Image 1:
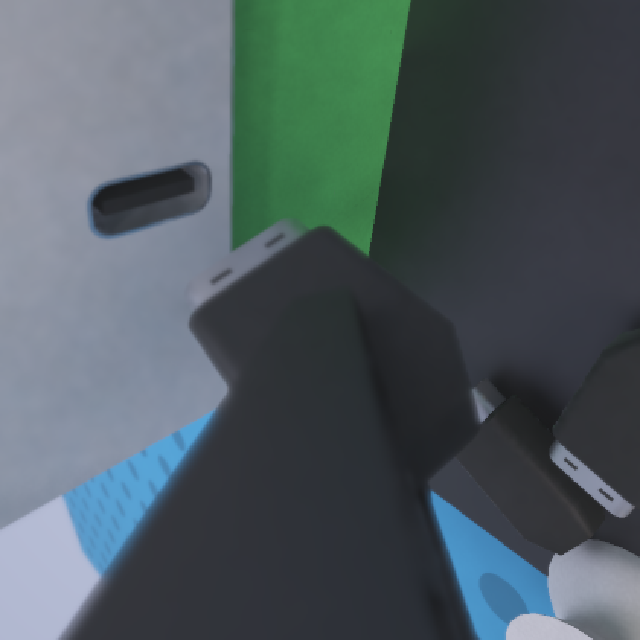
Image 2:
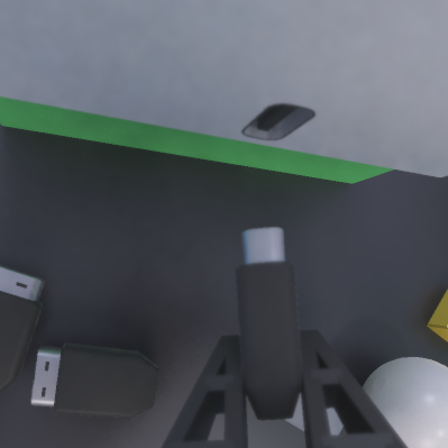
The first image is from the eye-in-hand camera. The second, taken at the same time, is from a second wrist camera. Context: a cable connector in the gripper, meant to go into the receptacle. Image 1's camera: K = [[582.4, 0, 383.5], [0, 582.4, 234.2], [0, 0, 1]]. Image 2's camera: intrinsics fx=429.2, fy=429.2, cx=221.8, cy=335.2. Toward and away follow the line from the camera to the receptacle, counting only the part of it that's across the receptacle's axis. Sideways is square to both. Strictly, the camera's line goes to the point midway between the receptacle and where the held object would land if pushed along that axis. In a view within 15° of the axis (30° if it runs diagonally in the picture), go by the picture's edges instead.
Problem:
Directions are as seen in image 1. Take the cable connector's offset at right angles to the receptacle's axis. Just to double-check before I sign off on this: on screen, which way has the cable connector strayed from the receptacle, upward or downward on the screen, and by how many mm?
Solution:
Upward, 1.3 mm
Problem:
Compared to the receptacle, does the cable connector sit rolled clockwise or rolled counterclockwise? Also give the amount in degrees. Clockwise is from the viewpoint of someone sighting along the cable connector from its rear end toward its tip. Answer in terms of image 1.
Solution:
counterclockwise, 23°
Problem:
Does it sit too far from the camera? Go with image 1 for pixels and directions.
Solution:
Yes.
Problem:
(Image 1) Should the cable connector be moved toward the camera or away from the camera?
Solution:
toward the camera
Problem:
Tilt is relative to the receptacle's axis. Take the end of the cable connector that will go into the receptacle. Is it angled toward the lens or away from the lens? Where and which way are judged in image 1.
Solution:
Away from the lens
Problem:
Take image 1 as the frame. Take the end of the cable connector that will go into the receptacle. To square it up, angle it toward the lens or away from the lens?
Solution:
Toward the lens
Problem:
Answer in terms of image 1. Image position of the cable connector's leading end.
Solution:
(250, 268)
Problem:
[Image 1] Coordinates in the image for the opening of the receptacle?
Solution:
(154, 198)
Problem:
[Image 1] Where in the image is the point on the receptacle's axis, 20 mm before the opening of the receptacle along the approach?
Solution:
(238, 273)
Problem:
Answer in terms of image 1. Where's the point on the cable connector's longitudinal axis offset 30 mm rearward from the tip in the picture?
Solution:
(405, 435)
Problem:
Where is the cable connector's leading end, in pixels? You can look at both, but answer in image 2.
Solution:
(262, 238)
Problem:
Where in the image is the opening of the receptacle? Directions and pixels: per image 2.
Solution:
(275, 123)
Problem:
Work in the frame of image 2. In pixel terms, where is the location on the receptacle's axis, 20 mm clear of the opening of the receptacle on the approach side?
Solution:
(266, 238)
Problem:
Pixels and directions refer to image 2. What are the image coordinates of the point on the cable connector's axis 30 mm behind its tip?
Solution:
(273, 399)
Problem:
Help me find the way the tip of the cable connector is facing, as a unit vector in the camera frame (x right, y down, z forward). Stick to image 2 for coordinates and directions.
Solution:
[-0.07, -1.00, 0.01]
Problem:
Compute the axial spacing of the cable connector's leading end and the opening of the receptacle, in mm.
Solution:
19.8 mm
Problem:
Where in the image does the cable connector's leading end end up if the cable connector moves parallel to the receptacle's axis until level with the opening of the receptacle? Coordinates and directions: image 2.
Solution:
(271, 126)
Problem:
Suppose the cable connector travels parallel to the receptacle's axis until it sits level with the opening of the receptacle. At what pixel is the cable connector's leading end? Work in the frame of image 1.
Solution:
(166, 196)
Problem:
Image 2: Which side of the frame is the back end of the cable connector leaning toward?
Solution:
Right
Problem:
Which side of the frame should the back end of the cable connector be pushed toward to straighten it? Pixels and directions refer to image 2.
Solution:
Left
